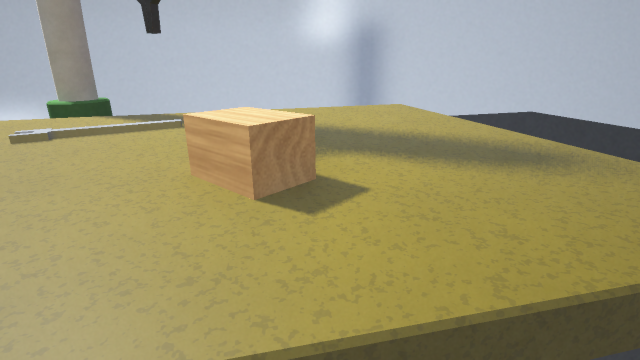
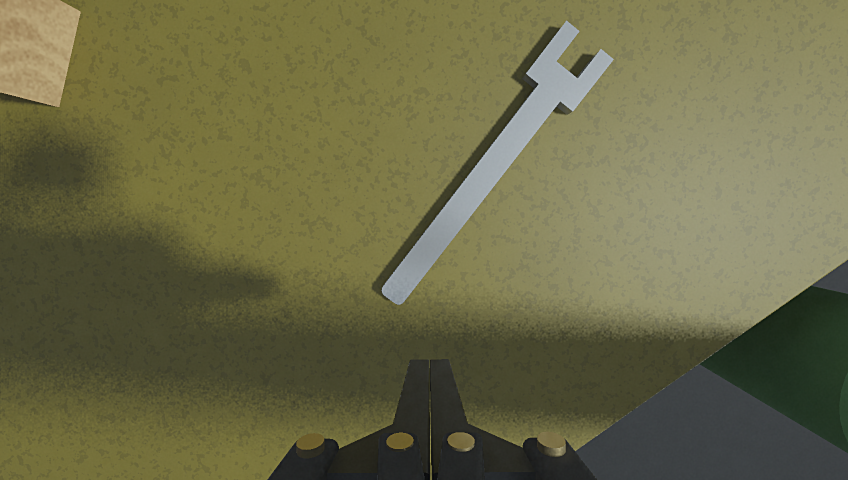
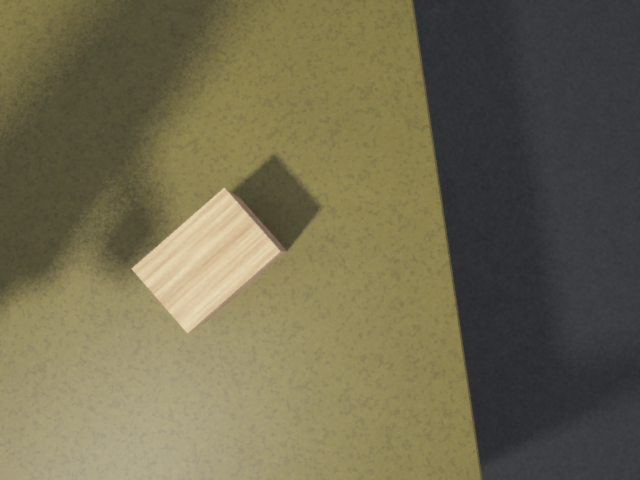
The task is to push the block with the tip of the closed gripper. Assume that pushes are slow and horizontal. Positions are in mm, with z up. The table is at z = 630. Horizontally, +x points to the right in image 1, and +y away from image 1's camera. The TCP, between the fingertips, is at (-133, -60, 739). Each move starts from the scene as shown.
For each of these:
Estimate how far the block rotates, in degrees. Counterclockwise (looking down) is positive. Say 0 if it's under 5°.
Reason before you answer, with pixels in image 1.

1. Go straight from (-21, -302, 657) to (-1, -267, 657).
Center of mass: (249, 146)
Path: (182, 147) to (229, 135)
Looking along the push, its line passes 19 mm left of the center of mass.
Pushing on the left turns it clockwise.
Answer: -30

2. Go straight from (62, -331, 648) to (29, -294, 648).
Center of mass: (249, 146)
Path: (321, 174) to (268, 157)
The line of the push goes through the center of mass.
That leaves almost no lever to turn it.
Answer: 0

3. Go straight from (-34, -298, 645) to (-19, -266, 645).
Center of mass: (249, 146)
Path: (165, 165) to (205, 152)
Looking along the push, its line passes 36 mm left of the center of mass.
Pushing on the left turns it clockwise.
Answer: -22

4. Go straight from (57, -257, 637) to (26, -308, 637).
Center of mass: (249, 146)
Path: (314, 158) to (261, 180)
Looking along the push, its line passes 26 mm left of the center of mass.
Pushing on the left turns it clockwise.
Answer: -52

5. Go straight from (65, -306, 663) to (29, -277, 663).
Center of mass: (249, 146)
Path: (325, 136) to (270, 128)
Looking along the push, its line passes 9 mm right of the center of mass.
Pushing on the right turns it counterclockwise.
Answer: 18

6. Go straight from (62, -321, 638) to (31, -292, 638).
Center of mass: (249, 146)
Path: (320, 186) to (271, 171)
The line of the push goes through the center of mass.
That leaves almost no lever to turn it.
Answer: 0
